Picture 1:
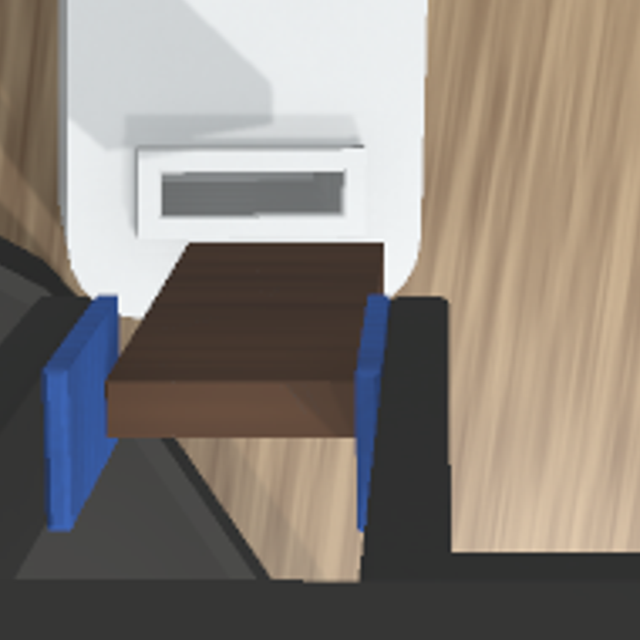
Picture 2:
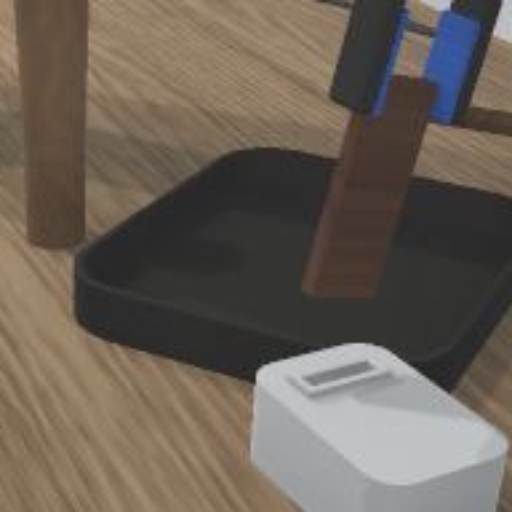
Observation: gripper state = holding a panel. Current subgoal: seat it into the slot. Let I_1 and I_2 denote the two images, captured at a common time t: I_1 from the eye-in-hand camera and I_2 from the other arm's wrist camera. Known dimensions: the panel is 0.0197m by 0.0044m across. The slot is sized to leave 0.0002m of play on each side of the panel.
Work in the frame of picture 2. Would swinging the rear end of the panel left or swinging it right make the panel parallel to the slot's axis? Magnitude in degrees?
left, 10°
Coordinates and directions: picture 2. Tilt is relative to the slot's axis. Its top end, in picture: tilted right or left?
right
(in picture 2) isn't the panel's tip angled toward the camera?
yes
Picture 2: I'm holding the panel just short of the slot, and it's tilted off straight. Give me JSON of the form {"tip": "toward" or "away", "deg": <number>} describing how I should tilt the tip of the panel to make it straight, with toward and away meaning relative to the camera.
{"tip": "away", "deg": 8}
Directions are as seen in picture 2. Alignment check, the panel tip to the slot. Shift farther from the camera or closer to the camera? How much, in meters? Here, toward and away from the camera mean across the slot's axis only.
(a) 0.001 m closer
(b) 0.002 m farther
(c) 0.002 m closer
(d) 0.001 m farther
c
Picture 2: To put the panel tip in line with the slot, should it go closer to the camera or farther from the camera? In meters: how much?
closer, 0.002 m
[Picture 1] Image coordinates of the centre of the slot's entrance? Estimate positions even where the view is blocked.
(253, 193)
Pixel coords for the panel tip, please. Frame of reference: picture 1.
(287, 263)
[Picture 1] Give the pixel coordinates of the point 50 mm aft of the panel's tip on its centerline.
(238, 400)
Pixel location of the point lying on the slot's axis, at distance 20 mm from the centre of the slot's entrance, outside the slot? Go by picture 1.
(278, 230)
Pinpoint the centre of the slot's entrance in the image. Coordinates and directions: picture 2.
(340, 372)
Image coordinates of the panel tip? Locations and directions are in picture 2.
(337, 294)
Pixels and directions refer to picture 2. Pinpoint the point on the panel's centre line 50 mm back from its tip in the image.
(398, 88)
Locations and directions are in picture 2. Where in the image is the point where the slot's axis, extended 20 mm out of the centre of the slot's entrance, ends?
(348, 299)
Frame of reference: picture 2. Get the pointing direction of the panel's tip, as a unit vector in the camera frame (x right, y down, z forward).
[-0.24, 0.88, 0.41]
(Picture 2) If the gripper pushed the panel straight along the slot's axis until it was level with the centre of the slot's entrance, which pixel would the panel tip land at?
(329, 367)
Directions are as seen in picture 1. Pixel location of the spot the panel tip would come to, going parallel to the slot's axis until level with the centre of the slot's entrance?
(260, 223)
